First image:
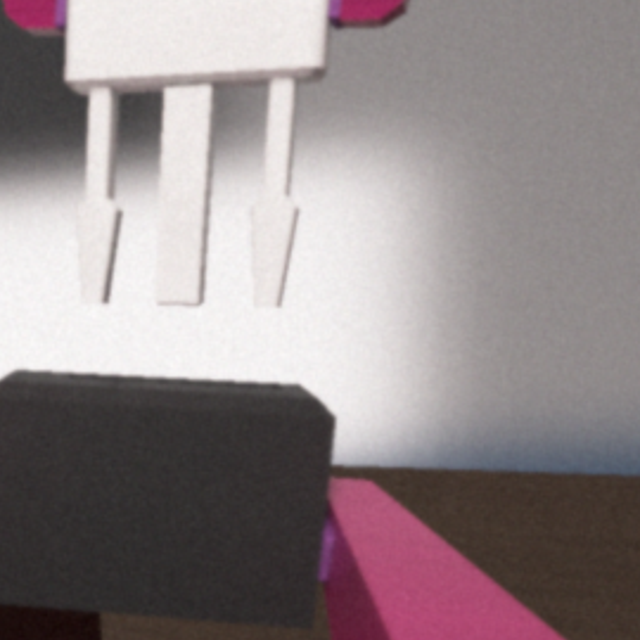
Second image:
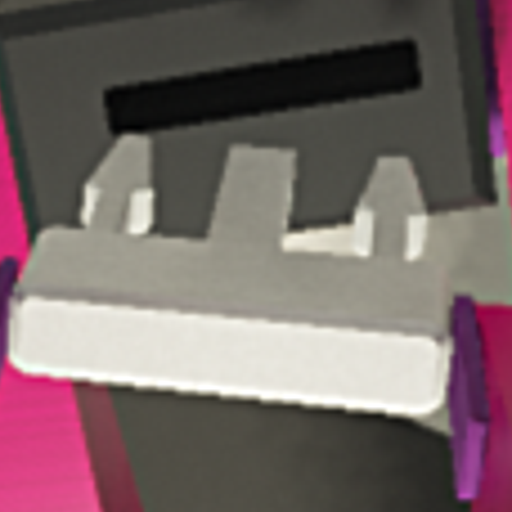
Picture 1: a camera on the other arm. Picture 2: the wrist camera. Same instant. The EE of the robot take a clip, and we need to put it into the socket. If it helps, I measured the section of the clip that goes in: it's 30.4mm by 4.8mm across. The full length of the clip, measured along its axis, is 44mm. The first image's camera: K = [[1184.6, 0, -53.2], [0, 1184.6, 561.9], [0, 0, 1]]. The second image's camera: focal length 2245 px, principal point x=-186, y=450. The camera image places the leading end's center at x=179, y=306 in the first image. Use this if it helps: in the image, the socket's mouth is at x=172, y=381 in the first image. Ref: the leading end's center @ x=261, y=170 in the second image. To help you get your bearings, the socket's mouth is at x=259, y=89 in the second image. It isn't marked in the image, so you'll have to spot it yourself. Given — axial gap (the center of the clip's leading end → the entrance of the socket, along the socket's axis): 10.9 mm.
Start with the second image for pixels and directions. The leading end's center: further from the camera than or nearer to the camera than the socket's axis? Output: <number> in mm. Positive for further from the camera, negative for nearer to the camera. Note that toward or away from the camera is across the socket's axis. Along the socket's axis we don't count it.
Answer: +5

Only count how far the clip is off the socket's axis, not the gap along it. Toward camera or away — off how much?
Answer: 5 mm away from the camera.

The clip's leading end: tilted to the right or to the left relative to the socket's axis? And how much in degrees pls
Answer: right, 1 deg

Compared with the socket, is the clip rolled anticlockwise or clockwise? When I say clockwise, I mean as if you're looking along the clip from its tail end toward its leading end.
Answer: clockwise

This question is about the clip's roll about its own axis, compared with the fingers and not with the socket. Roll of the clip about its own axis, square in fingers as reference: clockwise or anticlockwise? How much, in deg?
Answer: 0 deg
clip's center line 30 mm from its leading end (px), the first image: x=192, y=77
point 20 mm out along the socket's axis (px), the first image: x=184, y=239
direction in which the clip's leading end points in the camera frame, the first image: [-0.01, 0.97, 0.23]
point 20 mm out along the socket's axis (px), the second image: x=249, y=154
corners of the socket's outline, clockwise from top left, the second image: x=100, y=88, x=416, y=36, x=423, y=90, x=110, y=139
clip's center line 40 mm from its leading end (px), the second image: x=226, y=334
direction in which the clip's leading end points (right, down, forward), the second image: [0.24, -0.44, 0.87]
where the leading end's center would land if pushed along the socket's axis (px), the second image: x=266, y=134
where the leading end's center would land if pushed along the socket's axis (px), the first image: x=172, y=384

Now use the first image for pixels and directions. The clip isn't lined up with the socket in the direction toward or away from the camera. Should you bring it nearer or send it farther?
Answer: Farther
